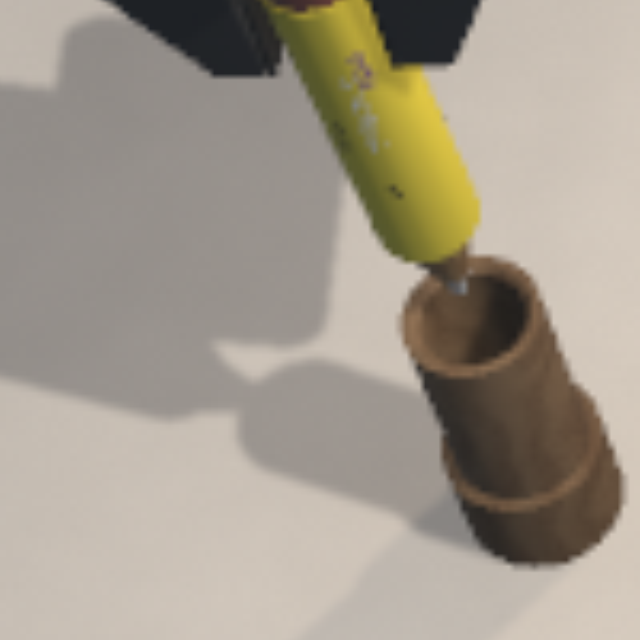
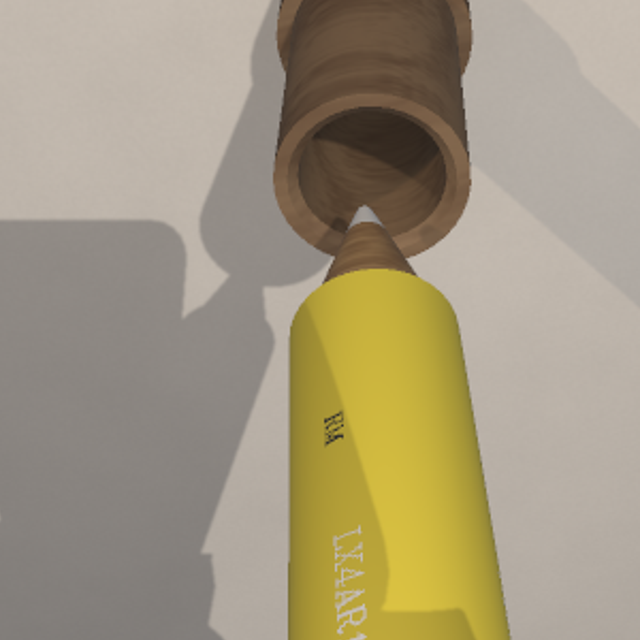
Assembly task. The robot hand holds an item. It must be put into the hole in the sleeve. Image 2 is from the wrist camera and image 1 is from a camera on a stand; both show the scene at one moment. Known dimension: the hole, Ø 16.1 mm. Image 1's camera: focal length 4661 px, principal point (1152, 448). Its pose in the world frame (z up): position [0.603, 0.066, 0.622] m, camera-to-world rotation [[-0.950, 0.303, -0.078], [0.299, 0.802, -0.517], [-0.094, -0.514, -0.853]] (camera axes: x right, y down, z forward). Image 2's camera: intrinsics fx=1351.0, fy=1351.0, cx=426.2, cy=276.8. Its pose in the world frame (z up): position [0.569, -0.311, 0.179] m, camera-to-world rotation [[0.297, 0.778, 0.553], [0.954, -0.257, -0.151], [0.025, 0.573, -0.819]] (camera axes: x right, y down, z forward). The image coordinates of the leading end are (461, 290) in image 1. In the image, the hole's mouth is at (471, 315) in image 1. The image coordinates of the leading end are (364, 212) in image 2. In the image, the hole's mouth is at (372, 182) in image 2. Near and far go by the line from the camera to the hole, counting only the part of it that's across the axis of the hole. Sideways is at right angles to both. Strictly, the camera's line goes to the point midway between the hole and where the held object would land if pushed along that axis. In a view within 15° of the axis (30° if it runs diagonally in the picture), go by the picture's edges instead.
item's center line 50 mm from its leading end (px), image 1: (378, 110)
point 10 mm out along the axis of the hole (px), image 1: (456, 279)
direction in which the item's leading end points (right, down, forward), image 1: [0.10, 0.46, 0.88]
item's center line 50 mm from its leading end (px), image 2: (393, 574)
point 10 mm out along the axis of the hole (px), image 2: (371, 233)
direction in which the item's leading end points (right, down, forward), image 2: [-0.08, -0.57, 0.81]
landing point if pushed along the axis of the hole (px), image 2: (365, 183)
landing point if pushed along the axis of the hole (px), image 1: (470, 311)

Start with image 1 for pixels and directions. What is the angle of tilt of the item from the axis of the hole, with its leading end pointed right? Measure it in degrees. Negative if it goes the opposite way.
1

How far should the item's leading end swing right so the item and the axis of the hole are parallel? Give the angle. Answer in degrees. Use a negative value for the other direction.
-1

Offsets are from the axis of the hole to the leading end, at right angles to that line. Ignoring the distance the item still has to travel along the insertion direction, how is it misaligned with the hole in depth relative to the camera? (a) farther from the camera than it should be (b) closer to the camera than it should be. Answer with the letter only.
a

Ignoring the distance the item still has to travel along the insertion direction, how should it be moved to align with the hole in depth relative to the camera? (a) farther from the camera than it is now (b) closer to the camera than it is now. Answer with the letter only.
b

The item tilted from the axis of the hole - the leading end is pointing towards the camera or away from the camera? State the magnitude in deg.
away, 3°

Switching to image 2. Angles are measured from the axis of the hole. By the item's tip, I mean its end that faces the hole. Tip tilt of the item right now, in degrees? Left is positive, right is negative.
+3°

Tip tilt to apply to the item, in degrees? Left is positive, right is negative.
-3°

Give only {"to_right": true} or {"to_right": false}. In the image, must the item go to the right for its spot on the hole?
{"to_right": true}

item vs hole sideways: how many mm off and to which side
0.8 mm, left
